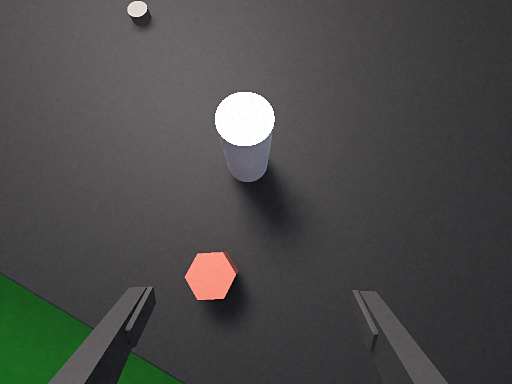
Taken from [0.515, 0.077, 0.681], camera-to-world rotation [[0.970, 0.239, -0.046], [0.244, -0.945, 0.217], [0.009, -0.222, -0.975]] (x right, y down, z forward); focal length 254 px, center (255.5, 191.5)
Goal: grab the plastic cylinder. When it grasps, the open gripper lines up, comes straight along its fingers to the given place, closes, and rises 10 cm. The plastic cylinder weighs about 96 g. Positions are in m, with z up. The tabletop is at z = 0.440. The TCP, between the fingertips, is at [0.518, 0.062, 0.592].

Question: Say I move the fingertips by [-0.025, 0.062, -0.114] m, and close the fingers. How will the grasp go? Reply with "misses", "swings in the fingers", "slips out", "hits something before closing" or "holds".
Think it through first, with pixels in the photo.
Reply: Open fingertips: [203, 185] and [280, 186]
Their height above the table: 0.038 m
Way in: clear.
Between the pads: nothing. They close 0.013 m to the side of it.
Answer: misses
